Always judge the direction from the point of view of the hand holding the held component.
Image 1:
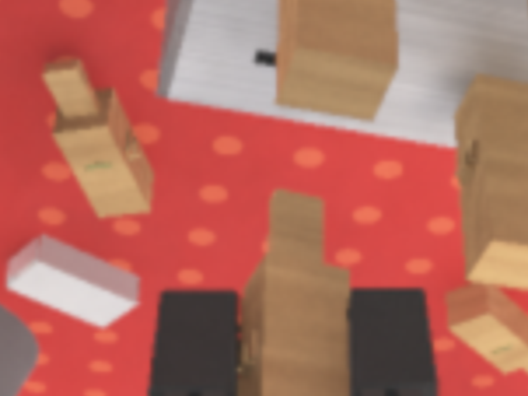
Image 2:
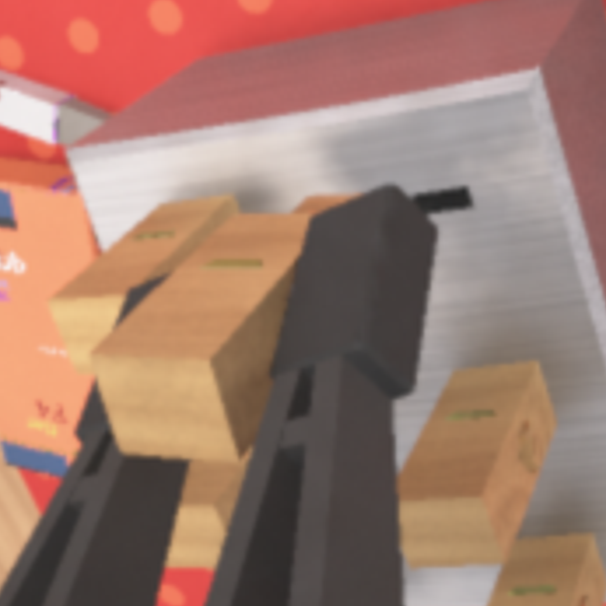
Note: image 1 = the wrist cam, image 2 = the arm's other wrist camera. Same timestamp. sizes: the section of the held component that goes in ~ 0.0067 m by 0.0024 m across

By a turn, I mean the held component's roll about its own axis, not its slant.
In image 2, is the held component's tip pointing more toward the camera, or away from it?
Away

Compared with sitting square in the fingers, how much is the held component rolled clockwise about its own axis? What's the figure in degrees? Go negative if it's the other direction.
20
